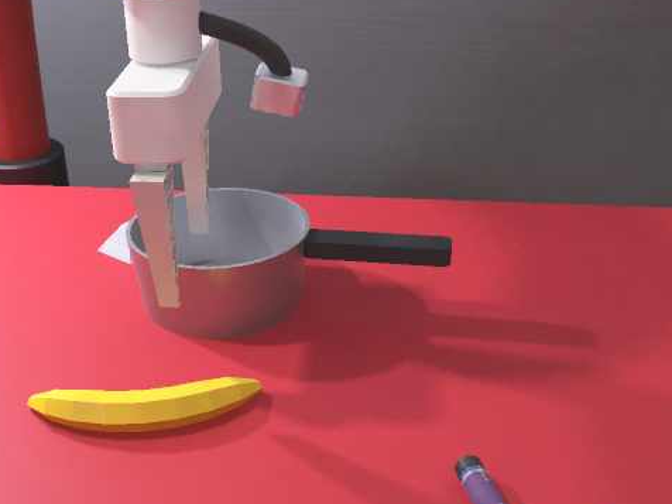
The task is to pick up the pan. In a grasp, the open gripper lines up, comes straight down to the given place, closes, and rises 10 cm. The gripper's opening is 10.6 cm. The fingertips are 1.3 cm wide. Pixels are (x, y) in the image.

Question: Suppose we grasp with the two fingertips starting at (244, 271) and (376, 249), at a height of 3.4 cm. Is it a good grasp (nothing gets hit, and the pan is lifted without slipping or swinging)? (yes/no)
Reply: no
